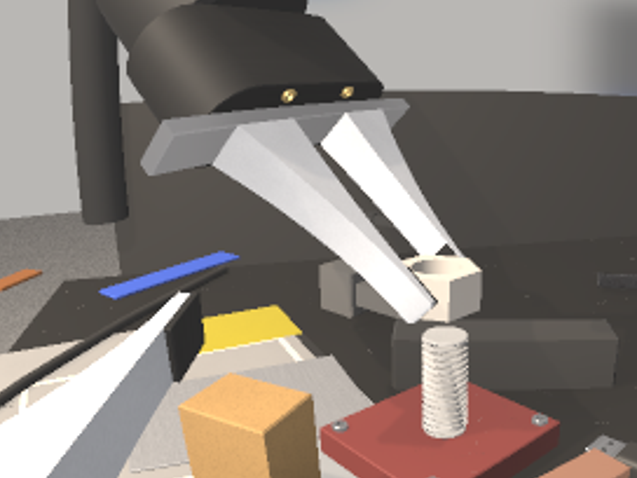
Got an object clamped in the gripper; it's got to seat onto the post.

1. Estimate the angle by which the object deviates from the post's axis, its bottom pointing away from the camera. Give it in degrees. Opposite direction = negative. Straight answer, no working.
0
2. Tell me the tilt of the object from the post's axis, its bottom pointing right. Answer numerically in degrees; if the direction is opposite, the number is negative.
0
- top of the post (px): (445, 334)
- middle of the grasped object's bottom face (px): (436, 306)
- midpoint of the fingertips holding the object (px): (445, 298)
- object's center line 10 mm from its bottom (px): (436, 277)
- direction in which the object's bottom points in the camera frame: [-0.02, 0.96, 0.29]
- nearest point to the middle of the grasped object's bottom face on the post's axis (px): (445, 308)
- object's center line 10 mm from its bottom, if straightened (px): (436, 277)
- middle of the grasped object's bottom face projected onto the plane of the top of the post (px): (435, 332)
